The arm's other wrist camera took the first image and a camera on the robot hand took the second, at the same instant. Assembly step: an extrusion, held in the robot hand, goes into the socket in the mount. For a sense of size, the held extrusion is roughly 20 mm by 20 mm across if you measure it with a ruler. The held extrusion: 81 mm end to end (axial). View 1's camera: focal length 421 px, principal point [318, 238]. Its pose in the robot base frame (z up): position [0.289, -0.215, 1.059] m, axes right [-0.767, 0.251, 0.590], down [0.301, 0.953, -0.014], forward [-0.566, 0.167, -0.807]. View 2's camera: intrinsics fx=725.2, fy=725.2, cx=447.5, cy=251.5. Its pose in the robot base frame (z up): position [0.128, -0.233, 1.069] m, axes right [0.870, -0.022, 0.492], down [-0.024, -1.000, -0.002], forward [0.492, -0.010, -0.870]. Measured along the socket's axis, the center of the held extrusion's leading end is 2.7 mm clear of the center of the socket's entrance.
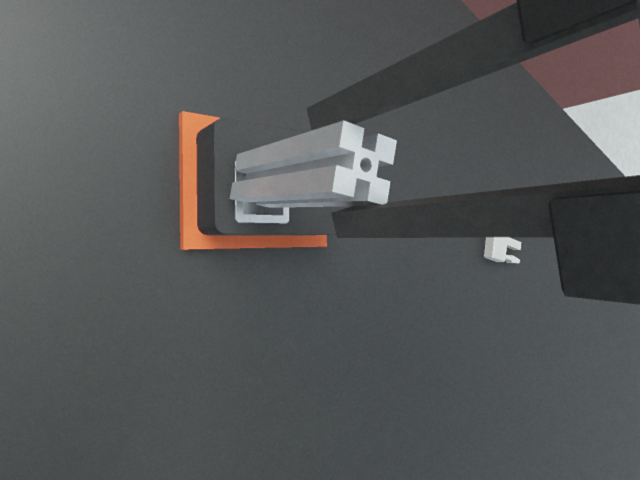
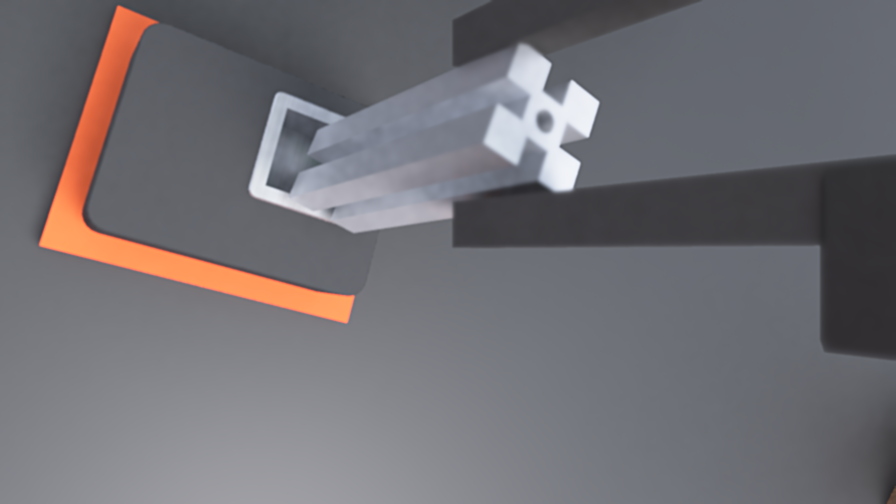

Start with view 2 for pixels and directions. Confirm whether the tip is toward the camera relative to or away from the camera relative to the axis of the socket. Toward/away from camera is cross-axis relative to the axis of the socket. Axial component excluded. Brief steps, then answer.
View 2: tip at [335, 182], socket at [314, 160]
View 1: tip at [254, 181], socket at [263, 192]
Let g be the gap along the axis, d the offset away from view 2's camera, and s the offset downward in view 2
s ≈ 7.0 mm
In view 2 it looks 3.3 mm out along the axis: 0.35 g + 0.94 d - 0.05 s = 3.3
In view 1 it looks -3.1 mm out along the axis: 0.49 g - 0.82 d - 0.3 s = -3.1
Solving: g = 2.7 mm, d = 2.9 mm
=> Away
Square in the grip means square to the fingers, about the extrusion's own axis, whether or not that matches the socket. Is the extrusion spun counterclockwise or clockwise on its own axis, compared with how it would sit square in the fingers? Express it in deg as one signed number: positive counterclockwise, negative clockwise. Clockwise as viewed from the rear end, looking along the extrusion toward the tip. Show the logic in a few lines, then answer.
Across its tip, its midline runs from [321, 216] to [349, 149]
Square in the fingers, that would run from [336, 220] to [335, 144]
So it's rolled about 25° clockwise
=> -25
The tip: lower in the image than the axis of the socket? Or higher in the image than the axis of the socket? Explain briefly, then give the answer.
Tip at [335, 182], socket at [314, 160]
Gap along the axis ≈ 2.7 mm
Pushed straight in, it lands at [332, 182]
Its miss has a component of 26.8 px down in the image
Scale that way ≈ 3.84 px/mm
Offset = 26.8 / 3.84 = 7.0 mm
=> Lower
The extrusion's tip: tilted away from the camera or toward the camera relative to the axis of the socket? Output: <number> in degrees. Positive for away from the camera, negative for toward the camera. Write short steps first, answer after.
Tip at [335, 182]
50 mm back along its center line: [443, 150]
If it were straight, that would be at [424, 160]
The difference has a component of 21.3 px away from the camera
At about 4.28 px/mm, that's 21.3 / 4.28 = 5.0 mm
Its rear end leans asin(5.0 / 50) = 6° that way, so its tip points toward the camera
=> -6
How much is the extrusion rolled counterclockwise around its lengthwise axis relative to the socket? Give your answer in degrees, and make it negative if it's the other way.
-9
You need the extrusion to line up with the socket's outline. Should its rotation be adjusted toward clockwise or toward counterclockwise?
It should be adjusted toward counterclockwise.
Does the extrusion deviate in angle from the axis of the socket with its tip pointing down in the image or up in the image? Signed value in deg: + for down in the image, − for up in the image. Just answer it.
1
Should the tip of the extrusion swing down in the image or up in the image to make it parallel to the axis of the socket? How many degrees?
Up, 1°
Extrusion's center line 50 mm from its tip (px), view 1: [311, 173]
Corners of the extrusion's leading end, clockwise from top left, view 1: [237, 154], [277, 165], [270, 207], [229, 198]
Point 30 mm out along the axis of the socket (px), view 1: [299, 184]
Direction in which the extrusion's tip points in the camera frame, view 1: [-0.53, -0.06, 0.85]
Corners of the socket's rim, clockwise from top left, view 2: [287, 107], [360, 136], [340, 210], [265, 185]
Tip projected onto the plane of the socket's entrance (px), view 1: [251, 182]
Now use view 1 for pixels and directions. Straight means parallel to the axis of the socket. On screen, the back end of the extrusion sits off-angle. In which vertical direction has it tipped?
Down
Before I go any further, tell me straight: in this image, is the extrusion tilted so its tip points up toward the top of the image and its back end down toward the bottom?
Yes
